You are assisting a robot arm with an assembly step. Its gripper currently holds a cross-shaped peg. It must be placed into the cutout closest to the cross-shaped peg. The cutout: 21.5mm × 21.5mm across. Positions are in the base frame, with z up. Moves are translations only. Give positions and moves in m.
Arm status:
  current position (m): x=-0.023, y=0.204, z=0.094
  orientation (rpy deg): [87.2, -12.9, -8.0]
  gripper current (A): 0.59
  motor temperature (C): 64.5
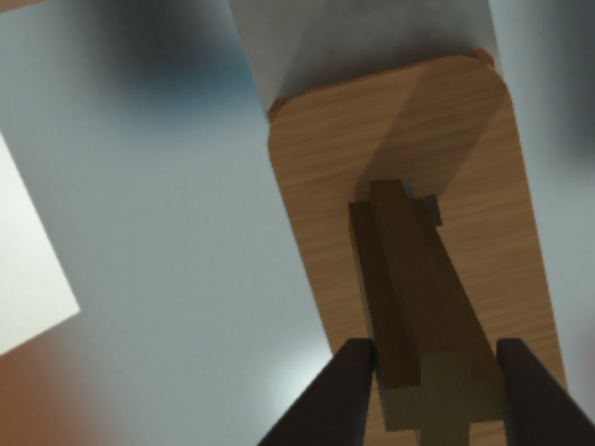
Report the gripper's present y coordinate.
0.204 m
